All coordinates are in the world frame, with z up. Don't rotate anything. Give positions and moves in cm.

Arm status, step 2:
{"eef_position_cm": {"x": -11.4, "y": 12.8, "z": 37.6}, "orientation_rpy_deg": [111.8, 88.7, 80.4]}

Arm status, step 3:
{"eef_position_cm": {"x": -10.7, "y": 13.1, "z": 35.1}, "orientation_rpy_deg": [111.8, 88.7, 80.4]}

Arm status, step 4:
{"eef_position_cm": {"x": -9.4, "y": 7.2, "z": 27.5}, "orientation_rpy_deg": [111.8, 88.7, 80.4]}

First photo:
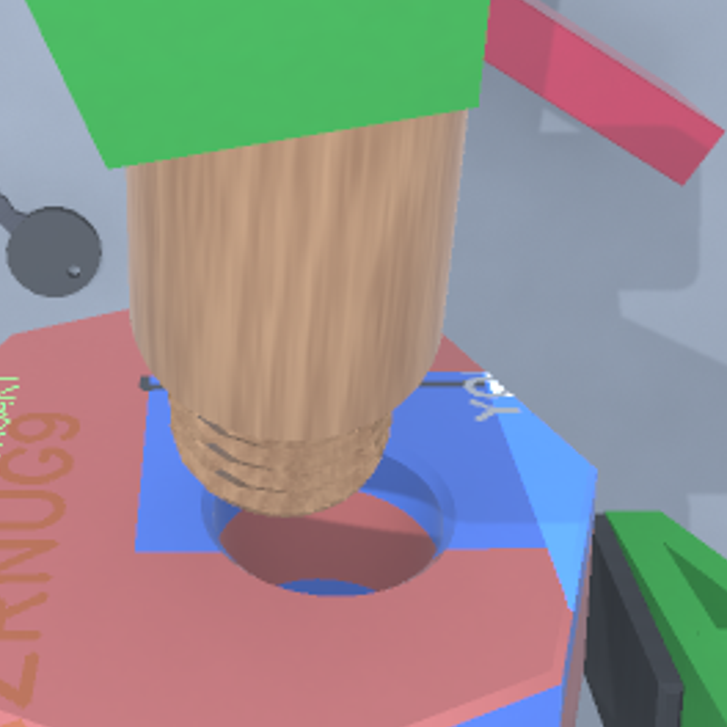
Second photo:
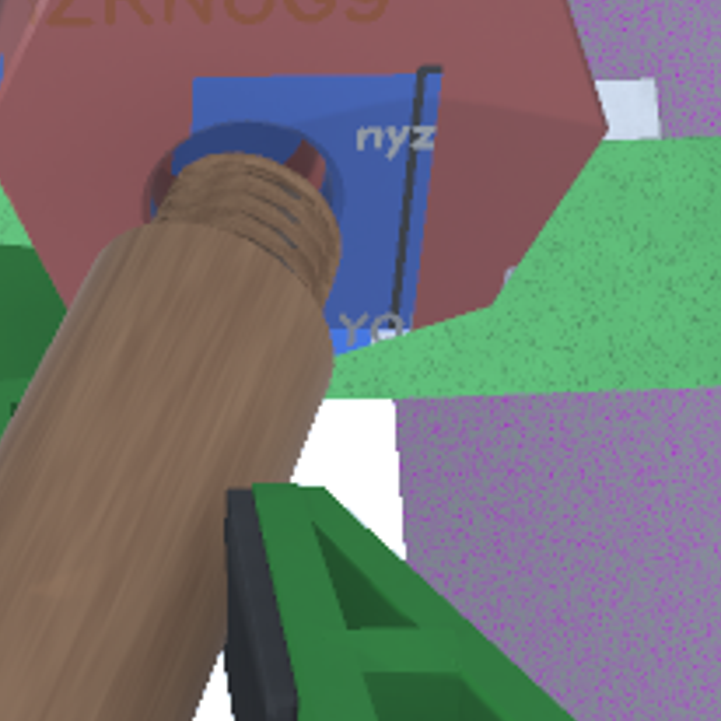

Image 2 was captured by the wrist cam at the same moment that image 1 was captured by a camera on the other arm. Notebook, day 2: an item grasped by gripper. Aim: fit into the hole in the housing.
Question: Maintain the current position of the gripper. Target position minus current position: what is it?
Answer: {"x": 0.0, "y": 0.0, "z": 0.0}
